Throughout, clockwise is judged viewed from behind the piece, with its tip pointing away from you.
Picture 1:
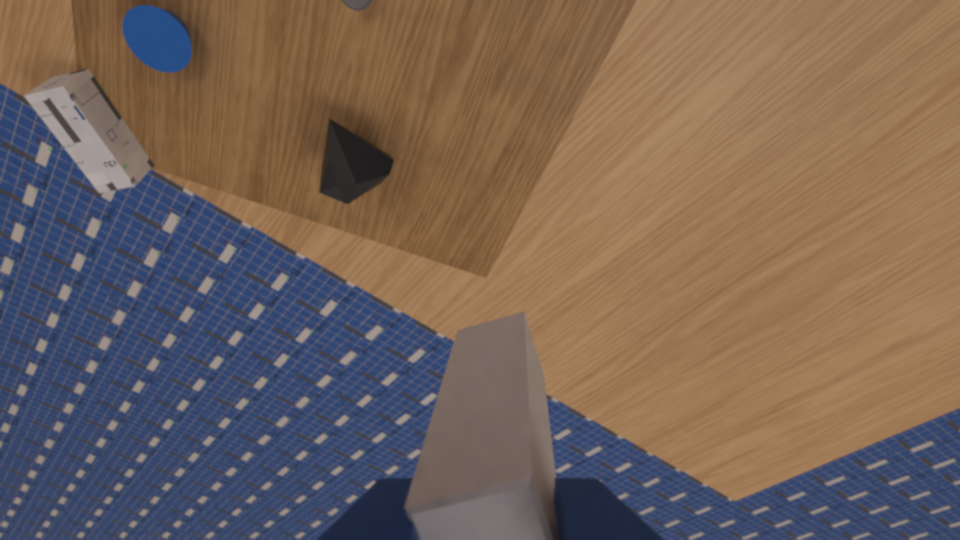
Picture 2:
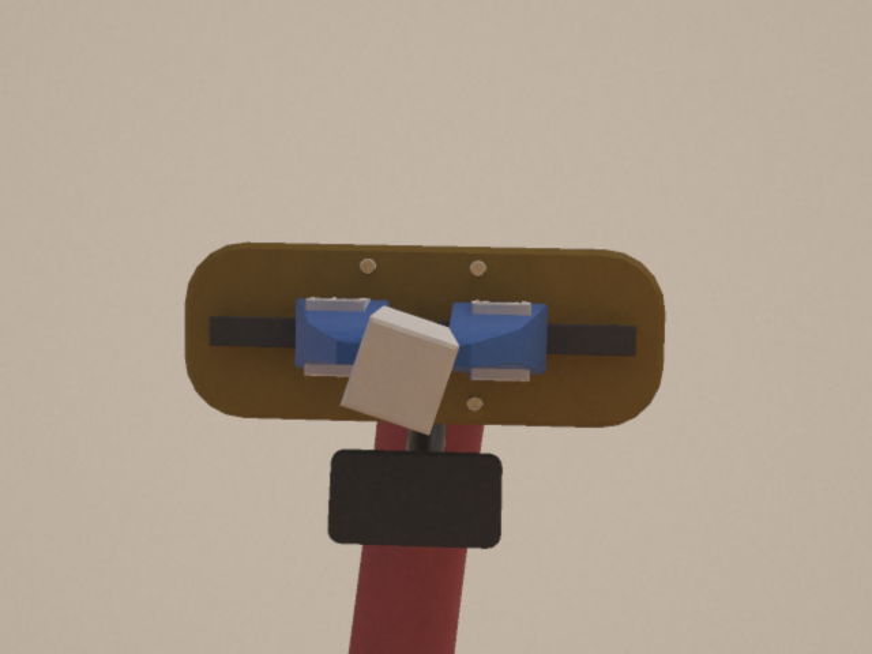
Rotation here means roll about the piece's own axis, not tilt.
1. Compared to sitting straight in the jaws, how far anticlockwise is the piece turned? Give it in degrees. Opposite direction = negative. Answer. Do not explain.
18
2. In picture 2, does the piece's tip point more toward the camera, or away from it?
Toward
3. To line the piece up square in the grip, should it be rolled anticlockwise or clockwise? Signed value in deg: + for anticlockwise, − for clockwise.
-18
